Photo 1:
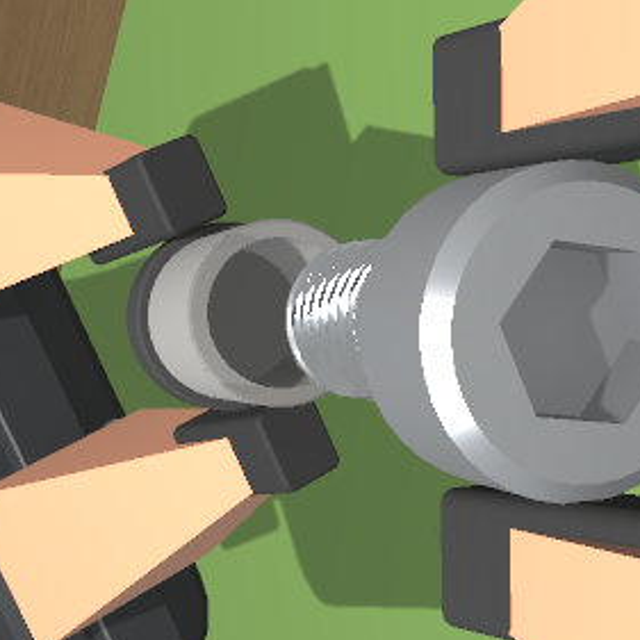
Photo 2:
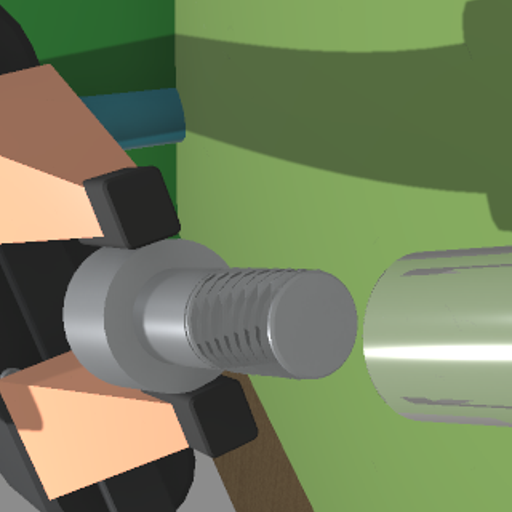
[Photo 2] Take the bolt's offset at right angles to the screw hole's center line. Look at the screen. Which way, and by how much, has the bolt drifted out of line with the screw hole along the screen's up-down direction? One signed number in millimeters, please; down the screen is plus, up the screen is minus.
-1.6 mm

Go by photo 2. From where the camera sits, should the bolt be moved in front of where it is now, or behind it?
in front

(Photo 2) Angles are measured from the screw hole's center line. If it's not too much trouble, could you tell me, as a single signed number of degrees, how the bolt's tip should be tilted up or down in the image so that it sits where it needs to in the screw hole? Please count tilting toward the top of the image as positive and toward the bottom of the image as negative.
+3°
